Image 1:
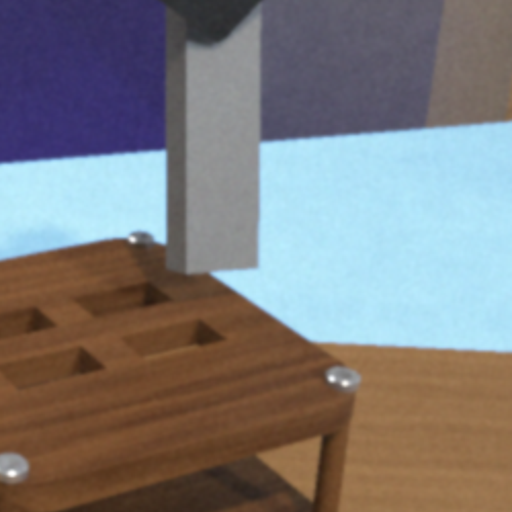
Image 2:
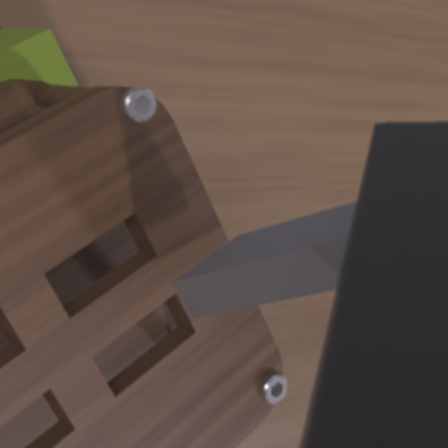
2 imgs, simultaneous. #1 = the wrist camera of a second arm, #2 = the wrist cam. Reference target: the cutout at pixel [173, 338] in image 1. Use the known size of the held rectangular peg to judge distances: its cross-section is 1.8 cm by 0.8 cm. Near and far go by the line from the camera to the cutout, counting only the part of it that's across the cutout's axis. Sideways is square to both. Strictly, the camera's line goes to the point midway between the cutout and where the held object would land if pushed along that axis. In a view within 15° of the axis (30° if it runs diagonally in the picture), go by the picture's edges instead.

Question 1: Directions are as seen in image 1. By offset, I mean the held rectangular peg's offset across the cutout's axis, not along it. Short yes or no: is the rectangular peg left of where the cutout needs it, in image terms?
No
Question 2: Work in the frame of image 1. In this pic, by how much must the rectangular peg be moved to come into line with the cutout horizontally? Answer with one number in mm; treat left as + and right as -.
+6.8 mm
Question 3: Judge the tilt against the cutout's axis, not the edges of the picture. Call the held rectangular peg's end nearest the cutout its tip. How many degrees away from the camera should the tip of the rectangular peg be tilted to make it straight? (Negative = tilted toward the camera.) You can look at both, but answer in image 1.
17°
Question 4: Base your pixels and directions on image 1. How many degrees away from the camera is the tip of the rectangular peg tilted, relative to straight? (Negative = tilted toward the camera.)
-17°
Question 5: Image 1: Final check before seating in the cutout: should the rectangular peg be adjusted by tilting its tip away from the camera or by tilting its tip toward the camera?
It should be adjusted by tilting its tip 17° away from the camera.
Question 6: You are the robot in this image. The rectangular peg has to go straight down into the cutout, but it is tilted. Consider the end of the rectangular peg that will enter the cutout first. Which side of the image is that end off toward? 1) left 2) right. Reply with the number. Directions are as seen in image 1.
2
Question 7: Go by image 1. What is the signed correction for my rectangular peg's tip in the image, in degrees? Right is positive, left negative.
-5°
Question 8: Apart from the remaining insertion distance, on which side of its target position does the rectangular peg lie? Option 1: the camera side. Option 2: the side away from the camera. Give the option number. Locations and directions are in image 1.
2
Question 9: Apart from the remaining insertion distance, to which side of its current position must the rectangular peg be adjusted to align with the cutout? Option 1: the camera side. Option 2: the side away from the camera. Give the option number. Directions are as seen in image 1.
1
